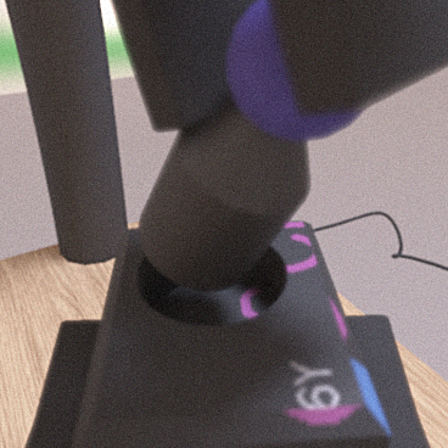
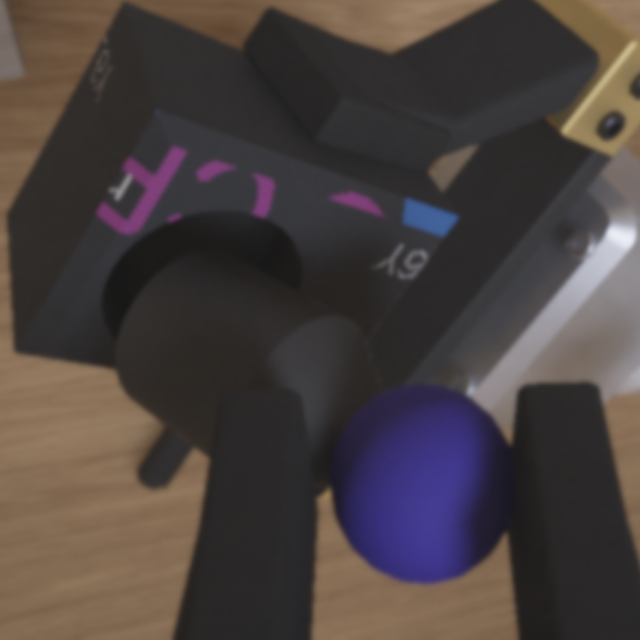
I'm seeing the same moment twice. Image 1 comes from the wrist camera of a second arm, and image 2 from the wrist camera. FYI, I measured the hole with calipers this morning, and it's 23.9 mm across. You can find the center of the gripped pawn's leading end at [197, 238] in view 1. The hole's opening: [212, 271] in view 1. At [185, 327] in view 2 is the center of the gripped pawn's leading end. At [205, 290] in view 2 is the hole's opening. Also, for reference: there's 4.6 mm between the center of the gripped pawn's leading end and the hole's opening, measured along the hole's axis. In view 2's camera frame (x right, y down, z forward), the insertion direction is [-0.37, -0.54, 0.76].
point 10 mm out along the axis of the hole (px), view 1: [210, 217]
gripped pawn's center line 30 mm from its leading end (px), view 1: [282, 98]
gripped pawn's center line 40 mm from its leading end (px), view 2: [464, 507]
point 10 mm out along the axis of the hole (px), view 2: [223, 350]
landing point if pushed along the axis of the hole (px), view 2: [178, 300]
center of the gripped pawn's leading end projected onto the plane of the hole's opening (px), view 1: [198, 262]
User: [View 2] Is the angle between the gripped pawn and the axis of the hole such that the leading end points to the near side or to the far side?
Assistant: far side
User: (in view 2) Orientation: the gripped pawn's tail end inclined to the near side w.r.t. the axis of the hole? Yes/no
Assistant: yes
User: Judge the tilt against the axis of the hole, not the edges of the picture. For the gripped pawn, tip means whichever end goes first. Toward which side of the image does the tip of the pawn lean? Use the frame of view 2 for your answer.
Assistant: Left
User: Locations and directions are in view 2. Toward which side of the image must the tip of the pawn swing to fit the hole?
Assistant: Right
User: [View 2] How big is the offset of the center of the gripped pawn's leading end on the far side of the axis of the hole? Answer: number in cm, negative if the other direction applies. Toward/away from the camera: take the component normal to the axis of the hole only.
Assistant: 0.02
